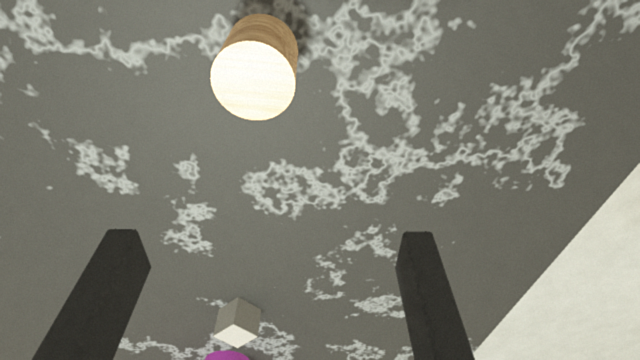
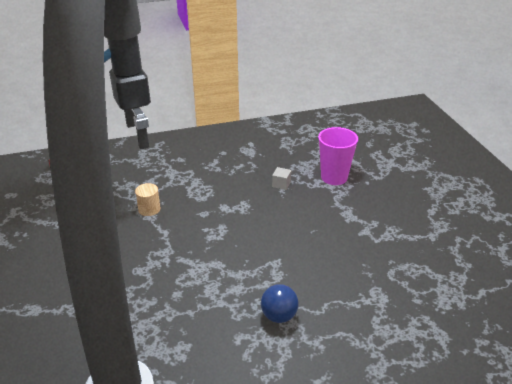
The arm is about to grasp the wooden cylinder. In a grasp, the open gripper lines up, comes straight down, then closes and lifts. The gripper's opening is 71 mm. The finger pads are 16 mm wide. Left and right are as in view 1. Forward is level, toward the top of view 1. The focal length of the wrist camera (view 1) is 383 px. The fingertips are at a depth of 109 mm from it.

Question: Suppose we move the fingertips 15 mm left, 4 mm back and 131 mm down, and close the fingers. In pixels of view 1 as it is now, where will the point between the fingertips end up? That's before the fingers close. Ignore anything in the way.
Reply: [266, 75]

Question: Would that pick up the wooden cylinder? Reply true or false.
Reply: true

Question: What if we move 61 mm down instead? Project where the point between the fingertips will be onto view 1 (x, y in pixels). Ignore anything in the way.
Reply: [285, 133]
